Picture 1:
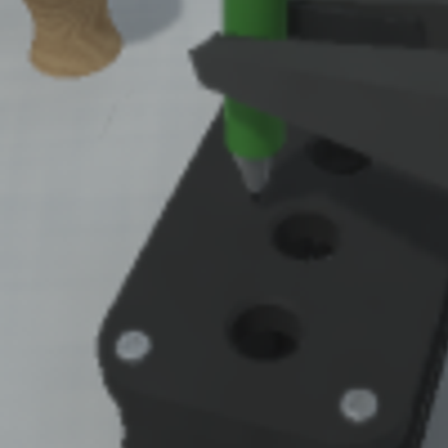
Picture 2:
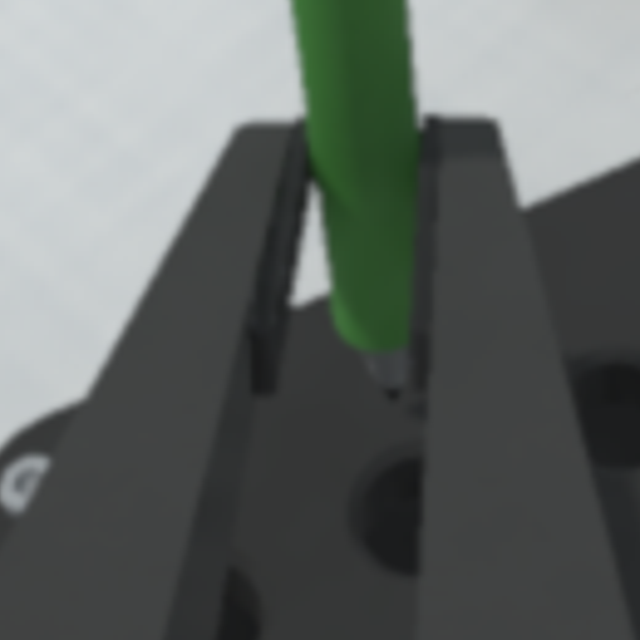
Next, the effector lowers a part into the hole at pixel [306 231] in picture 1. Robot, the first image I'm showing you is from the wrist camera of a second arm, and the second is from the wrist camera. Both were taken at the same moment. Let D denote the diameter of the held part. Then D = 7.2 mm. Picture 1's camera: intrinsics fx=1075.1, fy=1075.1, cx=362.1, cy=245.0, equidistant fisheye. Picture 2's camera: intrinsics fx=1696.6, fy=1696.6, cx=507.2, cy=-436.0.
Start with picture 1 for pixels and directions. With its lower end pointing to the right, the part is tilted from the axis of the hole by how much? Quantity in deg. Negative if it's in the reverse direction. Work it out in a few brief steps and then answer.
Lower end at (255, 201)
30 mm back along its center line: (254, 23)
If it were straight, that would be at (248, 15)
The difference has a component of 6.2 px to the right
At about 8.9 px/mm, that's 6.2 / 8.9 = 0.7 mm
Its top leans asin(0.7 / 30) = 1° that way, so its lower end points to the left
Final answer: -1
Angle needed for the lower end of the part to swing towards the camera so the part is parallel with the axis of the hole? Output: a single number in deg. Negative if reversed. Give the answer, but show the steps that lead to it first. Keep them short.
If it were straight, the part would be seen about 45° from end-on
It's seen about 42° from end-on
Its top leans 45 - 42 = 3° nearer to the camera, so its lower end points further from the camera
Final answer: 3
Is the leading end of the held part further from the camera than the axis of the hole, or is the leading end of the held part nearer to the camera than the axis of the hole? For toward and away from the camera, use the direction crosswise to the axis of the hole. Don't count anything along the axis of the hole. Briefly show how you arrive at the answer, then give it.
Picture 1: lower end at (255, 201), hole at (306, 231)
Picture 2: lower end at (393, 397), hole at (419, 508)
Let g be the gap along the axis, d the offset away from picture 1's camera, and s the offset to the right in picture 1
s ≈ -6.7 mm
In picture 1 it looks 3.9 mm out along the axis: 0.68 g + 0.73 d + 0.03 s = 3.9
In picture 2 it looks -1.5 mm across the axis (right is positive): 0.77 d + 0.64 s = -1.5
Solving: g = 2.1 mm, d = 3.6 mm
Final answer: further
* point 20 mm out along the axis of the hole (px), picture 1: (308, 115)
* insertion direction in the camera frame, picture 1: [-0.04, 0.67, 0.74]
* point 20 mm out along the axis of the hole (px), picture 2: (409, 334)
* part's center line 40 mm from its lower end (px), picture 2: (354, 38)
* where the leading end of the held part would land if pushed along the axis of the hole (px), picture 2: (394, 412)
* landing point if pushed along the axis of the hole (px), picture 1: (255, 211)
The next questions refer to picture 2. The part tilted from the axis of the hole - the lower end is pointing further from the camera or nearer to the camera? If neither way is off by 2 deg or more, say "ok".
further
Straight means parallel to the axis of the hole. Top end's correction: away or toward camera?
away
